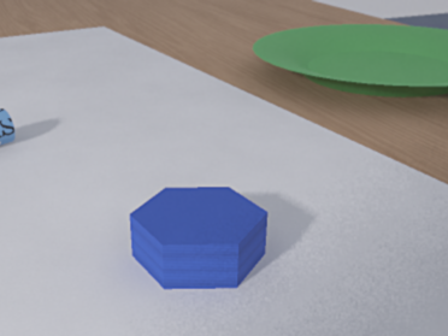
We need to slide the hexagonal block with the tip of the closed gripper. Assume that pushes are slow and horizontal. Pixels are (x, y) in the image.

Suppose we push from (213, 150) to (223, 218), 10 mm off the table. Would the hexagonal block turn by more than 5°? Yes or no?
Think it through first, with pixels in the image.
In the image, it goes mostly down.
The center of mass is at (198, 234). Projected to the push's height, it's at (198, 228).
The push's line passes right of the center of mass.
Pushing down, right of the center of mass, turns it clockwise.
Answer: Yes
